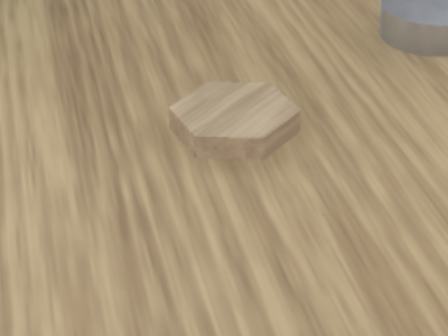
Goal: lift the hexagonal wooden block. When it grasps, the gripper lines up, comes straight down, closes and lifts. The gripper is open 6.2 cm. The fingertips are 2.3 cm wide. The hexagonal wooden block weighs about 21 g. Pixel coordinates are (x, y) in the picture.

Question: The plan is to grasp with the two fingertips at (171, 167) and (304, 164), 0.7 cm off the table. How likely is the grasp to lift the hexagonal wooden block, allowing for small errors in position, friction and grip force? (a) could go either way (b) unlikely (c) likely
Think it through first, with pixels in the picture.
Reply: Way in: clear.
Between the pads: nothing. They close 0.5 cm to the side of it.
Answer: b
